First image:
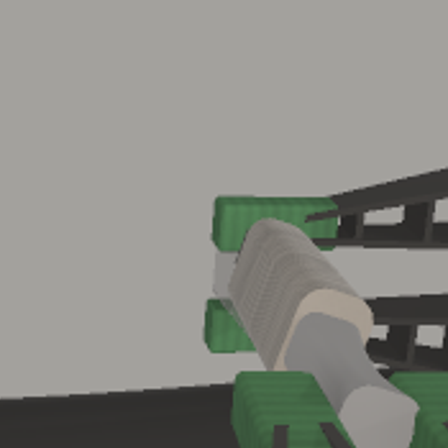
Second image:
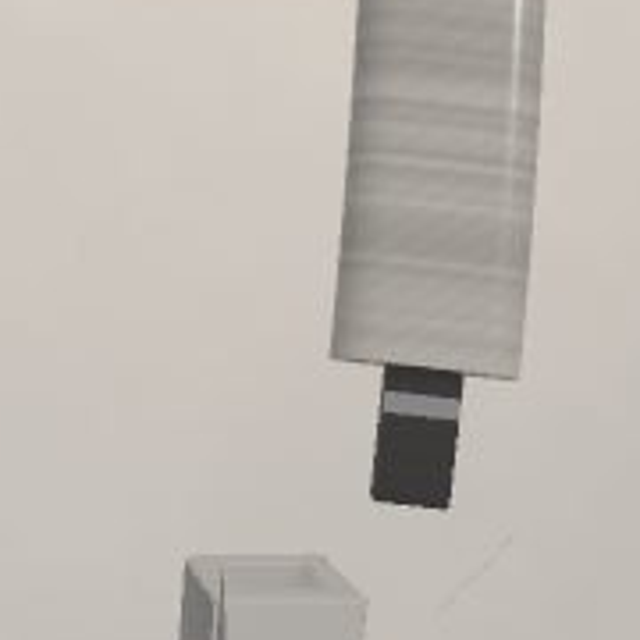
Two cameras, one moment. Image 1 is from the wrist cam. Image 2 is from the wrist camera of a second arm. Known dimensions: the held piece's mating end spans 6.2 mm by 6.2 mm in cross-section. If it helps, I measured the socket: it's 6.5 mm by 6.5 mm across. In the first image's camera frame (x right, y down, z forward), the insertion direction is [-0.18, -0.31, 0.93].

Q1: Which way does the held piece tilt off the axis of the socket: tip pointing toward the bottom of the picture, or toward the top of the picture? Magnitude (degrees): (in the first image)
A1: 6° down
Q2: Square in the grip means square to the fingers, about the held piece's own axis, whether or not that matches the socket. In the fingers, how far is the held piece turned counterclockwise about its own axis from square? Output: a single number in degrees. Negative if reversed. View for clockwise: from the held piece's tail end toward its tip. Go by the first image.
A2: -17
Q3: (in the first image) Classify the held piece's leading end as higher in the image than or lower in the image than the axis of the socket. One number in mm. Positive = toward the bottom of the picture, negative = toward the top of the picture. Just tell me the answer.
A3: -13.8
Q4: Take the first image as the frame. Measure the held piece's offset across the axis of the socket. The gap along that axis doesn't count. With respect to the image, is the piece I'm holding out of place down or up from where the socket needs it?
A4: up
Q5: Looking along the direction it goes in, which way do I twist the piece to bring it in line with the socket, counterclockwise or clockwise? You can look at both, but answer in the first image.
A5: Twist it 17° counterclockwise.
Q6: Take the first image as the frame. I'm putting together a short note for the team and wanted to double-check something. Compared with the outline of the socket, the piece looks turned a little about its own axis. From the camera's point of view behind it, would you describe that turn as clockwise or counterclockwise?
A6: Clockwise
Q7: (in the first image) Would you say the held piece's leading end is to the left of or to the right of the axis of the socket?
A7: Left
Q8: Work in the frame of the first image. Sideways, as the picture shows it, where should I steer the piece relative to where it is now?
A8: Further right
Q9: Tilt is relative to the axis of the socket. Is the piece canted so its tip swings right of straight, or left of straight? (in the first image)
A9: Right
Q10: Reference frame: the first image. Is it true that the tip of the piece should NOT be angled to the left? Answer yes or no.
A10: no
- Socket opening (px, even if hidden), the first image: (286, 314)
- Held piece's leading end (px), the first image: (257, 250)
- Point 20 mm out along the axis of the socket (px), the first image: (327, 360)
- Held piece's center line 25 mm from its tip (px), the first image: (284, 290)
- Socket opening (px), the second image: (274, 574)
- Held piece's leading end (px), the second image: (408, 504)
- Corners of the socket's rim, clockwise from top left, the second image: (222, 562), (303, 561), (327, 587), (243, 588)
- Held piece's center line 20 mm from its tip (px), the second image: (433, 257)
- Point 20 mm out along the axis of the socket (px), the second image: (292, 309)
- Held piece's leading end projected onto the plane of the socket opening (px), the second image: (404, 544)
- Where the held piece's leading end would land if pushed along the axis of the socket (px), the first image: (251, 244)
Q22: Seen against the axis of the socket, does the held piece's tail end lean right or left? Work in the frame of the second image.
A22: Right
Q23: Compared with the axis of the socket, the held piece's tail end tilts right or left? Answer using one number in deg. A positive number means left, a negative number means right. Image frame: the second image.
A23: -2
